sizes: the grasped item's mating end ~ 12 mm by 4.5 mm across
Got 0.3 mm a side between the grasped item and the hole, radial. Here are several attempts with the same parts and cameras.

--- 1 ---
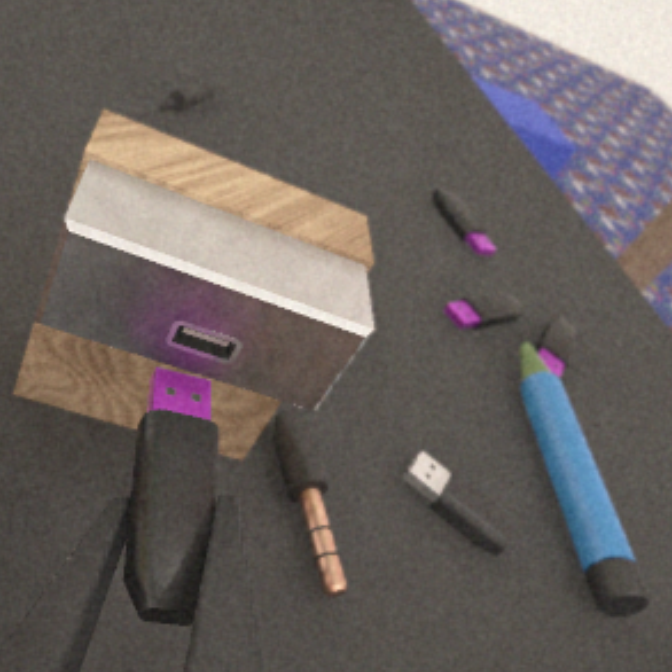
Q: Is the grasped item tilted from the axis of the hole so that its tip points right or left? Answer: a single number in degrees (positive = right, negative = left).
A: -5
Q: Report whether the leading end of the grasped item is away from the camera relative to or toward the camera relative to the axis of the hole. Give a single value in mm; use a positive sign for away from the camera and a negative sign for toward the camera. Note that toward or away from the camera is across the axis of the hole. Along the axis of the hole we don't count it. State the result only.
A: 8.5
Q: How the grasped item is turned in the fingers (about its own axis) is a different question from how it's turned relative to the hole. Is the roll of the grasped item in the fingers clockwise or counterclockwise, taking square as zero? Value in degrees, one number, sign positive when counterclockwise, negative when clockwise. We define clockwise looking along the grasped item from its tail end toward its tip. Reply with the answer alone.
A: -29
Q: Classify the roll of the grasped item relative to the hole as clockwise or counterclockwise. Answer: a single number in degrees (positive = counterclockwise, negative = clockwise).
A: -1
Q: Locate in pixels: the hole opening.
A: (204, 342)
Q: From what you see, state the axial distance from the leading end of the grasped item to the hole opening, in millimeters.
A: 2.9 mm

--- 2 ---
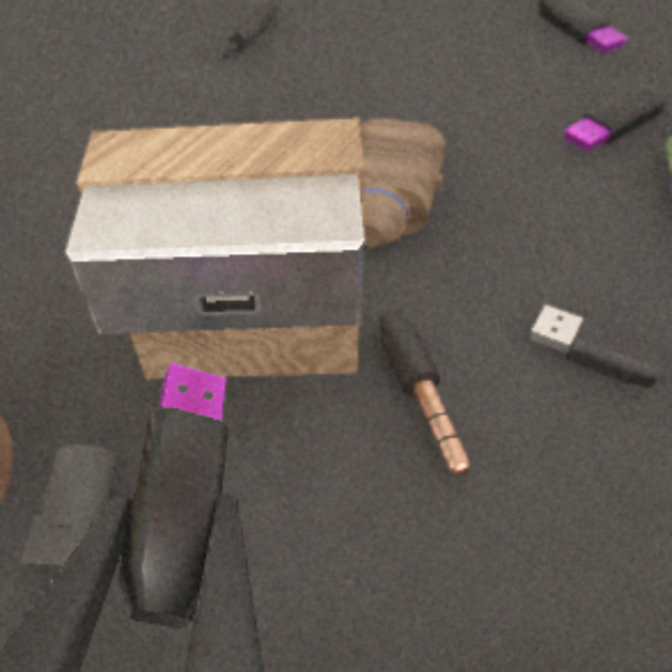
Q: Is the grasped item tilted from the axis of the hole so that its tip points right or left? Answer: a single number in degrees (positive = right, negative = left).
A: 2
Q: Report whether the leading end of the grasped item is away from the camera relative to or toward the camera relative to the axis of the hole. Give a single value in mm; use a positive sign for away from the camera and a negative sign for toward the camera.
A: -0.6
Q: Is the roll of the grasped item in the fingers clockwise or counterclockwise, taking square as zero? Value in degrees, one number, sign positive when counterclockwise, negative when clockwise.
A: -26
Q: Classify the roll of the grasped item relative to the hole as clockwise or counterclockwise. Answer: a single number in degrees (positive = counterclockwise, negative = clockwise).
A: -26
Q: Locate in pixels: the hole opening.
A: (227, 303)
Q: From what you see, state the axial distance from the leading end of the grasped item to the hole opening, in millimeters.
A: 21.2 mm

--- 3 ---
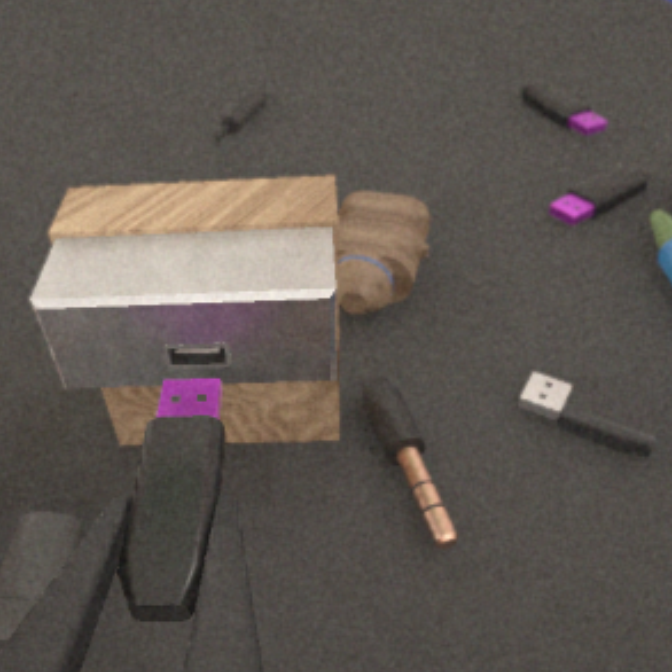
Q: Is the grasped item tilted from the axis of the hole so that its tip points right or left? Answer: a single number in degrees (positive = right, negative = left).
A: 0
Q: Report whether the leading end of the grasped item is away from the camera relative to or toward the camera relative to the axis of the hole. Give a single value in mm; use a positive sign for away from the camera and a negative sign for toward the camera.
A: 0.0
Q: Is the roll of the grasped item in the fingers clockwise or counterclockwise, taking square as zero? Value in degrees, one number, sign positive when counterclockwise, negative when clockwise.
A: 0
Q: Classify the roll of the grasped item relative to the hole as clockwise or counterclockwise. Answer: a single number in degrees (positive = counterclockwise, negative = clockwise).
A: 0
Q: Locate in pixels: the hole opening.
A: (197, 356)
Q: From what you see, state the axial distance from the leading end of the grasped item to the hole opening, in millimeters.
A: 8.8 mm

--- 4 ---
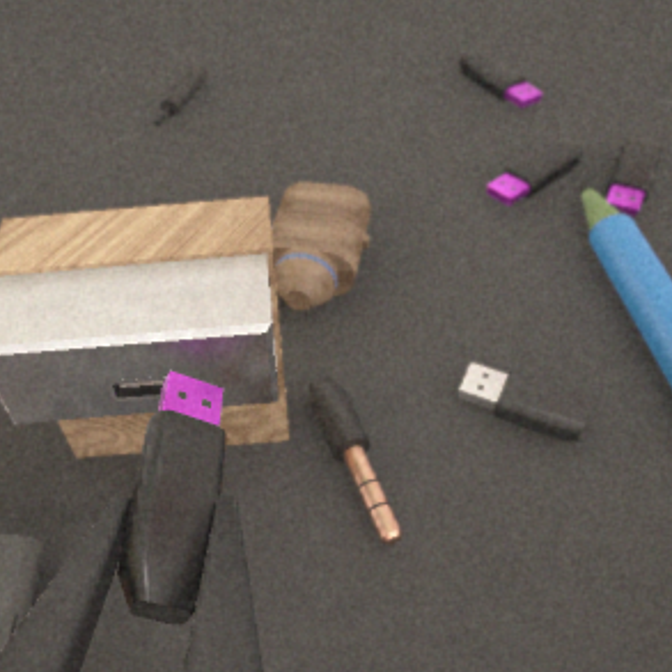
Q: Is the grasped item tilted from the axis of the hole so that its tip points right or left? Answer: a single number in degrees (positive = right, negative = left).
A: 5
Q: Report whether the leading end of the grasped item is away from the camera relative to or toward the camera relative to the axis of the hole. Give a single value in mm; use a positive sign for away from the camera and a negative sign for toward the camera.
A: -10.6
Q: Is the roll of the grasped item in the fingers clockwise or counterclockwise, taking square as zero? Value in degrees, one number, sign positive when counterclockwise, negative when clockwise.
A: -30
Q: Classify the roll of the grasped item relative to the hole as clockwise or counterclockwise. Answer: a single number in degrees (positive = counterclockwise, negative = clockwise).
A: -30
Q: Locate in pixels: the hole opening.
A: (142, 389)
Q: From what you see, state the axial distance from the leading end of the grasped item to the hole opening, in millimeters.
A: 6.7 mm

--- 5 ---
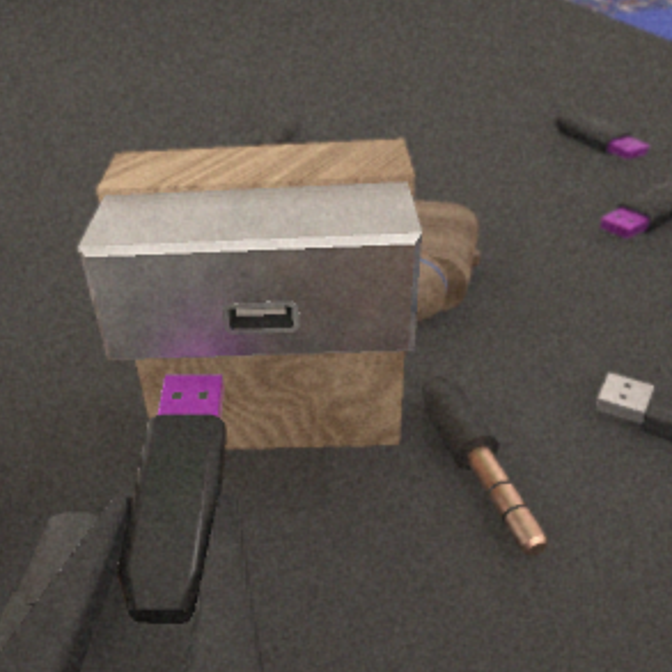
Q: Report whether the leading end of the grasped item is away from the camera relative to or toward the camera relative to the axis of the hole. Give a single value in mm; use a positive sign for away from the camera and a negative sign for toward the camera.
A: 17.8
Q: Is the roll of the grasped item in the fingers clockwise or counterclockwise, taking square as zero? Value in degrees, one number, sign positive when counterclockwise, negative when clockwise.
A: 0
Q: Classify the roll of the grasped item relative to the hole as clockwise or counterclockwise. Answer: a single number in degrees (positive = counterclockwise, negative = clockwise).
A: 0
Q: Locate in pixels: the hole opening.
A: (260, 318)
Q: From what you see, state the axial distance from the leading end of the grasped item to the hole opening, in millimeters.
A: 0.6 mm

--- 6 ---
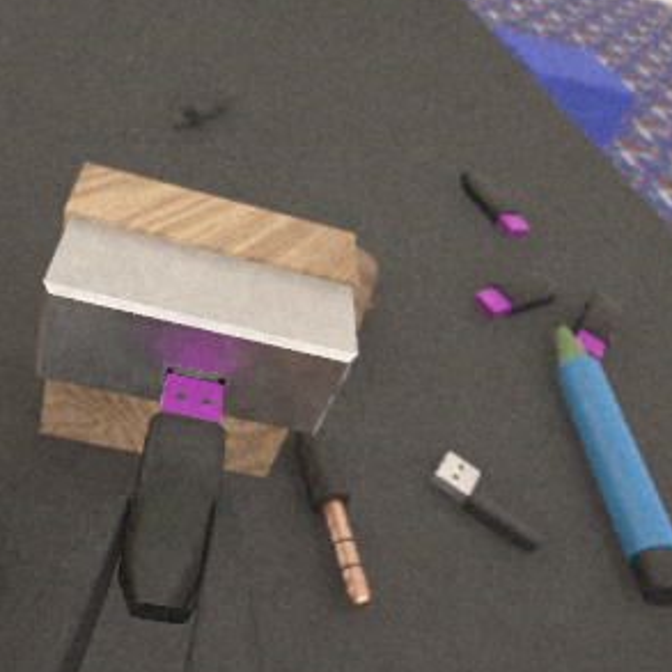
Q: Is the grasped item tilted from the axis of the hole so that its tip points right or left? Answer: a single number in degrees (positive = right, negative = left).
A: 0
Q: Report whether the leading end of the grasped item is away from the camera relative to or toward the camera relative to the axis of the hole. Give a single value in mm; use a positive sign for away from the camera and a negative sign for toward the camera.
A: -0.1
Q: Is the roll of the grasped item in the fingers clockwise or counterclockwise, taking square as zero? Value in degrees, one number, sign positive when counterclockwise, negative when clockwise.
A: -20
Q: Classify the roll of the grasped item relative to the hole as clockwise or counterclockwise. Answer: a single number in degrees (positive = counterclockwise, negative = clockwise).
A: 0
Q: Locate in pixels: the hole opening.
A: (194, 381)
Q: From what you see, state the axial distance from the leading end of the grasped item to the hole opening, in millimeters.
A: 1.3 mm

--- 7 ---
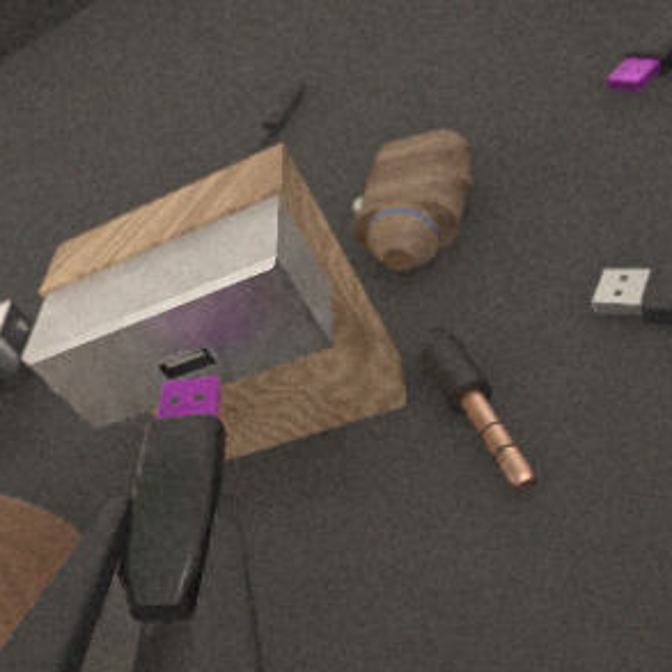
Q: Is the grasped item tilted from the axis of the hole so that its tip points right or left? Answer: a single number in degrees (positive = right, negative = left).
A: 0
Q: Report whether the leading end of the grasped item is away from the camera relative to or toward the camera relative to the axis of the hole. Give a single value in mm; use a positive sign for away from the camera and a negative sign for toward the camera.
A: -1.5
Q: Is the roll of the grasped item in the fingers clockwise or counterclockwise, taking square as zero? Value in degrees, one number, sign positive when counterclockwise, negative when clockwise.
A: 7
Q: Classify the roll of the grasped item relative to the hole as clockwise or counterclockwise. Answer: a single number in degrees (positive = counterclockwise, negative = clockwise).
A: -17
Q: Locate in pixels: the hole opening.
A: (187, 364)
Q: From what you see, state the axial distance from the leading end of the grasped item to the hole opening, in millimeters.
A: 7.3 mm

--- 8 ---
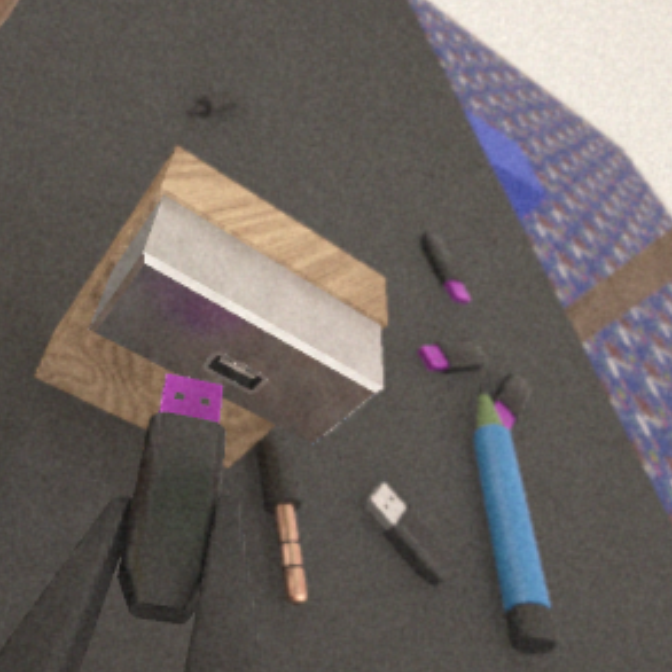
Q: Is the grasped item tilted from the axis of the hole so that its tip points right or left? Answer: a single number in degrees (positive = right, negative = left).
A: -3
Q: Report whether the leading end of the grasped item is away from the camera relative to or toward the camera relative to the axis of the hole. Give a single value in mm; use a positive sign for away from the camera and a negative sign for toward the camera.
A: -7.0
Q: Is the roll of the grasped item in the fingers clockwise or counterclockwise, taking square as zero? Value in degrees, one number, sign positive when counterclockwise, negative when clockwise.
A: -20
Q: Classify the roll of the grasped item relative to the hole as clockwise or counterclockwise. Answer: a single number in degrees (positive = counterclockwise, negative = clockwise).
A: 18
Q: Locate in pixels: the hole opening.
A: (235, 373)
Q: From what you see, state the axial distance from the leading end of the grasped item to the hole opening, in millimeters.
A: 12.7 mm
